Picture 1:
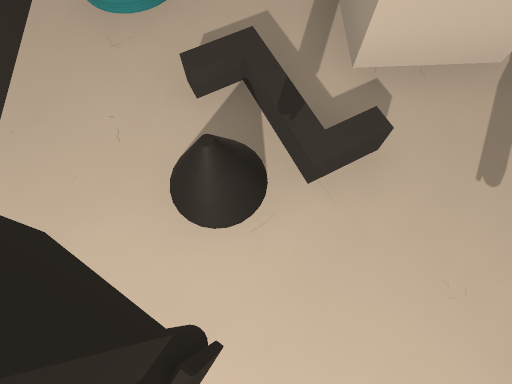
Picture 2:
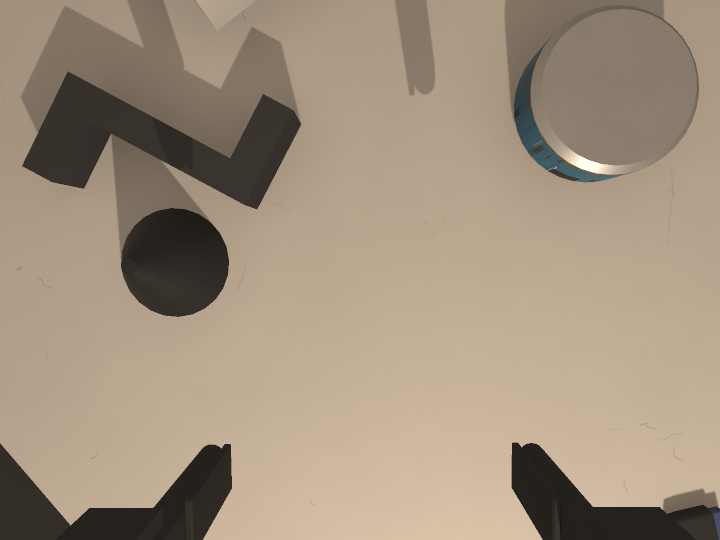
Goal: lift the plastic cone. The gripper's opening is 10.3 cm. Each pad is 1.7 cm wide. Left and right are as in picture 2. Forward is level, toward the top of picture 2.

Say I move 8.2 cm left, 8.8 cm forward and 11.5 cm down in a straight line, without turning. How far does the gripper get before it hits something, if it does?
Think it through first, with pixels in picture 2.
Path of the gripper's tip: (370, 465) to (236, 234)
Height above the table: 10.5 cm to -1.0 cm
After 10.1 cm, a finger hits the plastic cone at (158, 285).
Answer: About 10.1 cm
